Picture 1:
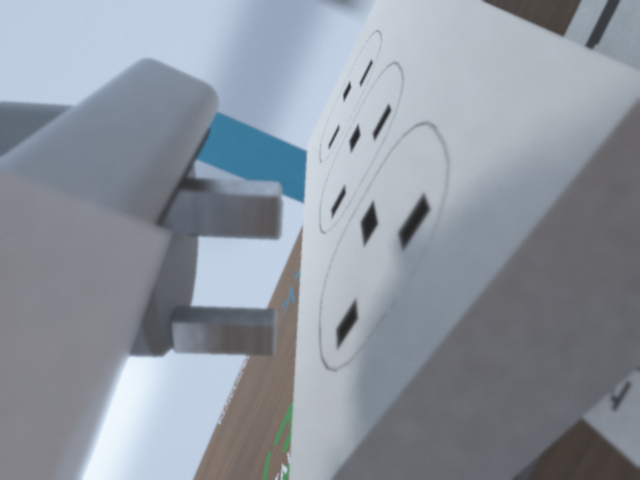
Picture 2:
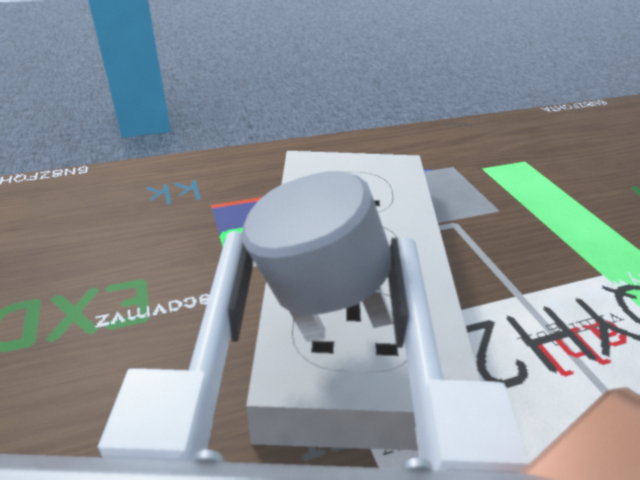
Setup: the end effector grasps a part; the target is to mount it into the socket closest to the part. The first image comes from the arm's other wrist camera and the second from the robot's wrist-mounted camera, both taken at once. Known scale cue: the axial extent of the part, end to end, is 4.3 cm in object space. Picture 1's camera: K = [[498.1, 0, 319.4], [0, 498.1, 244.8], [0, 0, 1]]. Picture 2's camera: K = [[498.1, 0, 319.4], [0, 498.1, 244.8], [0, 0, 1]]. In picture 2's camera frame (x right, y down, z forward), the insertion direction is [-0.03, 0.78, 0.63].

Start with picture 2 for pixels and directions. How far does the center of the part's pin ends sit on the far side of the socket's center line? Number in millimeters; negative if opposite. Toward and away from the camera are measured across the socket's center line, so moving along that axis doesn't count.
-5
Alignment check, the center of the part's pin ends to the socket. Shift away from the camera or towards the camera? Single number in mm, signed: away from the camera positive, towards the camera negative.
5
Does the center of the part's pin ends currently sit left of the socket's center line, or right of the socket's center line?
Left
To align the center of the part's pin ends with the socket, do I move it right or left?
Right
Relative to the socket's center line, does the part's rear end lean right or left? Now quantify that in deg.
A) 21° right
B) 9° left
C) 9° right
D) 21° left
D
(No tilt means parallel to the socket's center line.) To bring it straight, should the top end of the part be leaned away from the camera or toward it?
Lean it 4 degrees away from the camera.
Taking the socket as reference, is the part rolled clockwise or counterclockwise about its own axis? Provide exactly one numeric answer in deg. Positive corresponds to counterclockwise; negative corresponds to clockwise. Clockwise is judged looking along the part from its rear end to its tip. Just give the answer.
0
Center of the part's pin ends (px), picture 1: (281, 241)
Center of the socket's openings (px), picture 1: (372, 244)
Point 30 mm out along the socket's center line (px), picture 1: (208, 177)
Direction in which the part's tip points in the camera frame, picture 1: [1.00, 0.04, 0.06]
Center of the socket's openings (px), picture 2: (353, 327)
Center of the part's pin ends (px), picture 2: (348, 307)
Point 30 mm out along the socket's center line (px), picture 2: (360, 264)
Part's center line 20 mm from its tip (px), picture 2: (329, 264)
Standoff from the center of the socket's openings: 16 mm
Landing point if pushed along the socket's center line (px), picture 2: (345, 338)
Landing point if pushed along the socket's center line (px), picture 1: (366, 274)
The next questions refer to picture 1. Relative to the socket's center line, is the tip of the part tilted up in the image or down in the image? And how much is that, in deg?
19° up
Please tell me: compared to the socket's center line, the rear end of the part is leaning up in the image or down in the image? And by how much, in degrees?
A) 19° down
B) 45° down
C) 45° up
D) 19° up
A
